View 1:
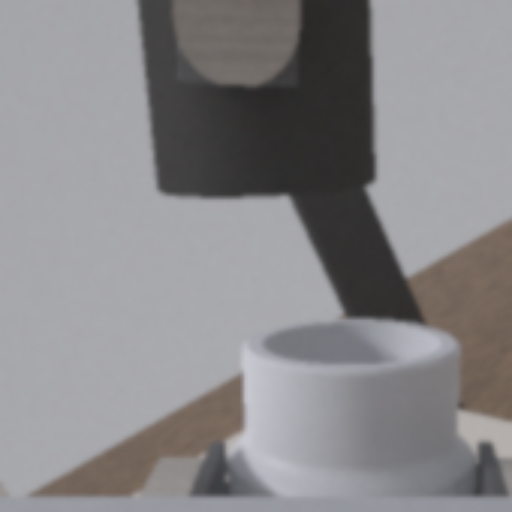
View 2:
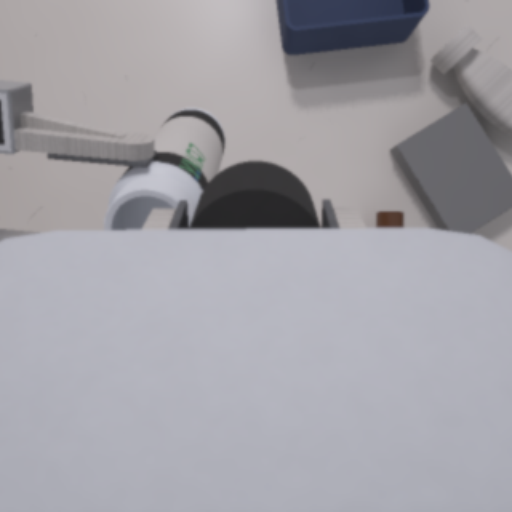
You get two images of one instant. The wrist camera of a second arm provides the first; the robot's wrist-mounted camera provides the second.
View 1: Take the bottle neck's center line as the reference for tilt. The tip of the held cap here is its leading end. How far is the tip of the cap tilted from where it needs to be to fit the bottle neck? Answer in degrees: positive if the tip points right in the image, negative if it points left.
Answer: +2°
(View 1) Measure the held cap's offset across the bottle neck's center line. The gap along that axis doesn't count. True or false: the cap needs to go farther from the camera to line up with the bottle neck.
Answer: False
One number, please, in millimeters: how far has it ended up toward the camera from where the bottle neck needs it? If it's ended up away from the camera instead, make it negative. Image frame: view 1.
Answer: -27.8 mm
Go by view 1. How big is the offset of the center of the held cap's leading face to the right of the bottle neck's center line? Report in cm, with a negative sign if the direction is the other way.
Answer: -0.93
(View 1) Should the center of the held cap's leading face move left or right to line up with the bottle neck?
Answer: right
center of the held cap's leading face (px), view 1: (267, 185)
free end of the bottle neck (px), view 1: (351, 341)
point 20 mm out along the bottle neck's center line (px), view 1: (350, 145)
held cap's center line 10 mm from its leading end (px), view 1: (262, 101)
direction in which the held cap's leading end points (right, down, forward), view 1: [0.04, 0.93, 0.36]
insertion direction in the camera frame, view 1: [0.00, 0.93, 0.36]
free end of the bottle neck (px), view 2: (148, 230)
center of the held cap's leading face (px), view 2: (255, 218)
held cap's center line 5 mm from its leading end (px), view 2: (255, 226)
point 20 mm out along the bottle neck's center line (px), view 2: (131, 264)
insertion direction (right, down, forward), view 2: [0.00, -0.37, 0.93]
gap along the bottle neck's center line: 1.35 cm
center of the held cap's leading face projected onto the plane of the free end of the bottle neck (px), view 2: (256, 199)
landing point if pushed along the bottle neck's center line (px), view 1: (271, 292)
